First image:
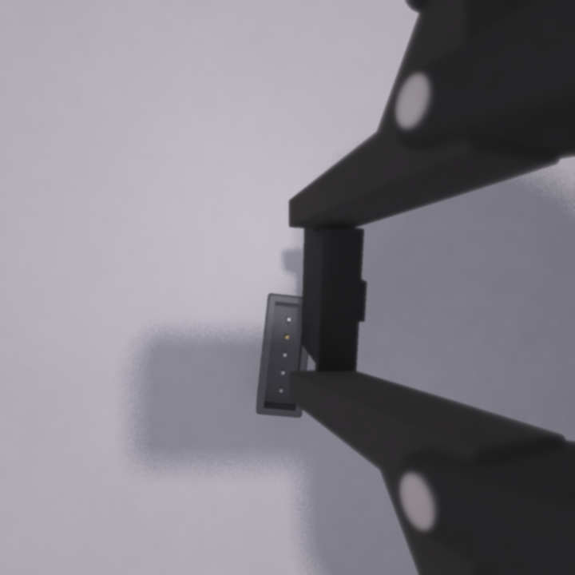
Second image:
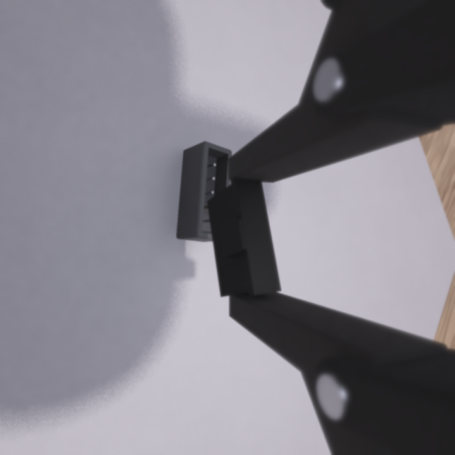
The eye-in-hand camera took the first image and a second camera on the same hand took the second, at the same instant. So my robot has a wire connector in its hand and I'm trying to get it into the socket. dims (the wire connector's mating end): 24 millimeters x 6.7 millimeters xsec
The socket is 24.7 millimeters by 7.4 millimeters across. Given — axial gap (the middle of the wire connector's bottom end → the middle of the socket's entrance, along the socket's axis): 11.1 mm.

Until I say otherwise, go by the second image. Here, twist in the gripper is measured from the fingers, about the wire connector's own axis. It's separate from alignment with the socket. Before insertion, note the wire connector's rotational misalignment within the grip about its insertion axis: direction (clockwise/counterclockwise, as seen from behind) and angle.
Counterclockwise, 2°

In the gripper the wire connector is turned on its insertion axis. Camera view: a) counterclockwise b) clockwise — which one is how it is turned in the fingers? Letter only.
a

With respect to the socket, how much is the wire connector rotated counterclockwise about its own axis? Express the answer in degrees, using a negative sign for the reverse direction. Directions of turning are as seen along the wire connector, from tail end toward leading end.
7

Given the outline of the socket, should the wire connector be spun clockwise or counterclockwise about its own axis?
clockwise

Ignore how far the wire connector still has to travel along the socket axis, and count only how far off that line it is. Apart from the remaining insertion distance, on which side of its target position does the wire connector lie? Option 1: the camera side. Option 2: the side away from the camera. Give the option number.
1

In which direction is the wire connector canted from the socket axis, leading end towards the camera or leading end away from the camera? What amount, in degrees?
6° away

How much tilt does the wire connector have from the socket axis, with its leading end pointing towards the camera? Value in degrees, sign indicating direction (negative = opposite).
-6

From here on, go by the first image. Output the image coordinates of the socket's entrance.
(285, 356)

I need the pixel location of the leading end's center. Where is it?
(318, 286)

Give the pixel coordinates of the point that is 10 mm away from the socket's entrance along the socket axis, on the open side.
(288, 364)

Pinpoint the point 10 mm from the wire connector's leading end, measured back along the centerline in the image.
(332, 297)

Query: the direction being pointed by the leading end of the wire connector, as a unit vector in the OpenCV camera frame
[-0.20, -0.21, 0.96]

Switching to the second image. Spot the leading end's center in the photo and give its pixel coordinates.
(224, 247)

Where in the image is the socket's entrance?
(215, 191)

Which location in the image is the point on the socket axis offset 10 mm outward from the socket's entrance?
(238, 186)

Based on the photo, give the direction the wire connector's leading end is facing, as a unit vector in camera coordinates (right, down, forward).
[-0.51, 0.26, 0.82]

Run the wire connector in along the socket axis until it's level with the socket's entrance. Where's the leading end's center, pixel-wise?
(199, 247)

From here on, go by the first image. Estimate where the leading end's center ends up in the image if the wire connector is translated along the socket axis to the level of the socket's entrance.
(311, 286)

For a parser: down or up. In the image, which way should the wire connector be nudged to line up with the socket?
down

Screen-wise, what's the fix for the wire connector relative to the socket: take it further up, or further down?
Take it further down on the screen.
